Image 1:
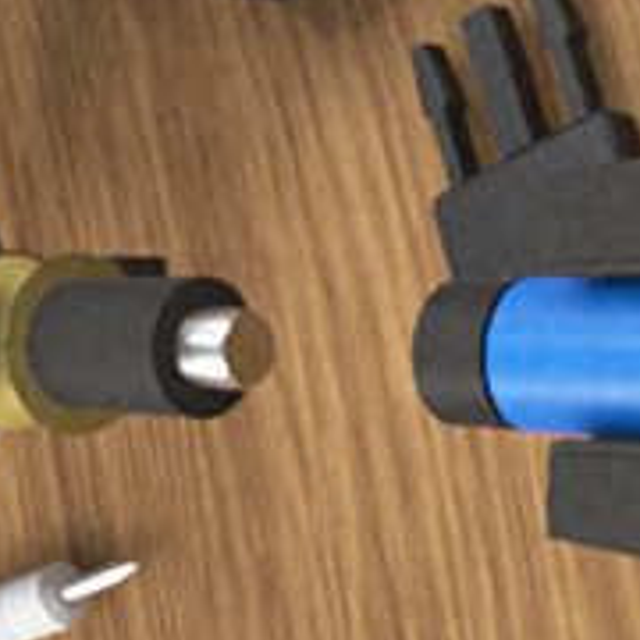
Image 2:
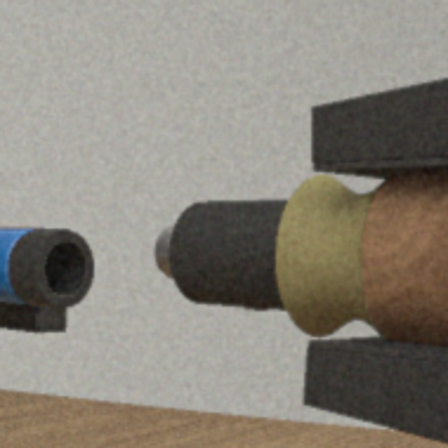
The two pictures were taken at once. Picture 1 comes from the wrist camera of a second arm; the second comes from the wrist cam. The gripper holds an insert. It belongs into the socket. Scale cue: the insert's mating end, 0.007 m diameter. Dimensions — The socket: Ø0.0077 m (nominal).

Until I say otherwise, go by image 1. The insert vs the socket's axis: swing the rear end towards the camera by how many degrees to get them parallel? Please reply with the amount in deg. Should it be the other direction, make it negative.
0
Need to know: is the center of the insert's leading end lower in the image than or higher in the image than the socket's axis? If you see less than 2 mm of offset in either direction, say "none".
none
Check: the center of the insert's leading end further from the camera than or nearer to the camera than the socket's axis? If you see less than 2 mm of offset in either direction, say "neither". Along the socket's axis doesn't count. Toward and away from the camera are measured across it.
nearer
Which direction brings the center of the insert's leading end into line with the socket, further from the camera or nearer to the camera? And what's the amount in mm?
further, 3 mm
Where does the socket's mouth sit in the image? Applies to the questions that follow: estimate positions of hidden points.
(458, 352)
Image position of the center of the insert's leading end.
(249, 348)
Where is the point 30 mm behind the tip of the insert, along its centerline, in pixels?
(49, 343)
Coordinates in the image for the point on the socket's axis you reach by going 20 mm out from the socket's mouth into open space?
(284, 347)
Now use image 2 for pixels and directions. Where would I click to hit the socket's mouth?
(66, 269)
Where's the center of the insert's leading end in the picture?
(171, 251)
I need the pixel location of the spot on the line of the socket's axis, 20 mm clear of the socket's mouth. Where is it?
(162, 274)
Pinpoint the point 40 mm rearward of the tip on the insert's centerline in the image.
(434, 259)
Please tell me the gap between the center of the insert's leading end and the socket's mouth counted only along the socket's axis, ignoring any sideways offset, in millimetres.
21 mm
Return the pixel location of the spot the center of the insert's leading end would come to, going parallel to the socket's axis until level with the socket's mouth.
(67, 248)
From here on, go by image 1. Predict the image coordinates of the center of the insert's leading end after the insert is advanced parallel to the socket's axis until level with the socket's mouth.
(434, 354)
